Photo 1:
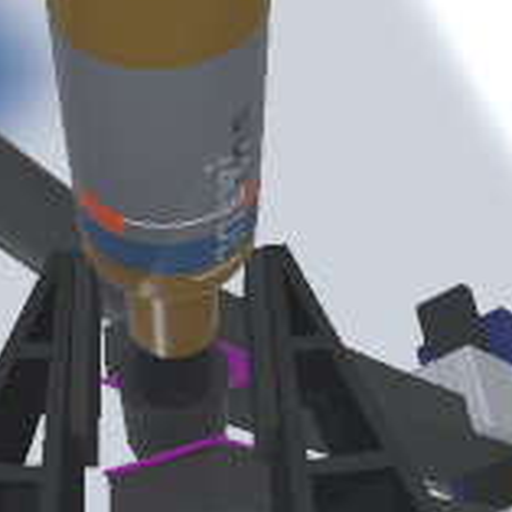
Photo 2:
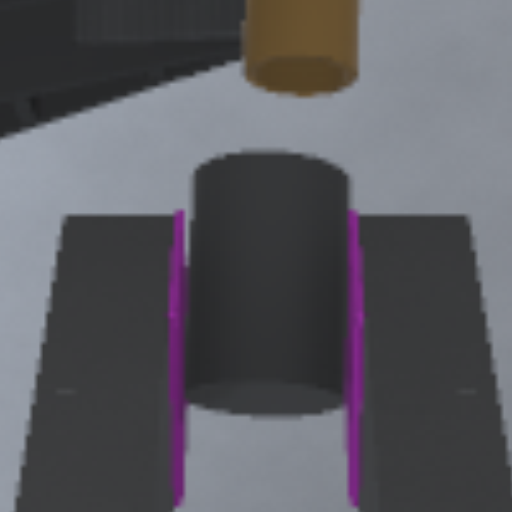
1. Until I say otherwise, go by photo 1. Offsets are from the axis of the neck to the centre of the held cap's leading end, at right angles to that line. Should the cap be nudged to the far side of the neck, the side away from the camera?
Yes
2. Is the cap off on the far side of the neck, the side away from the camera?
No
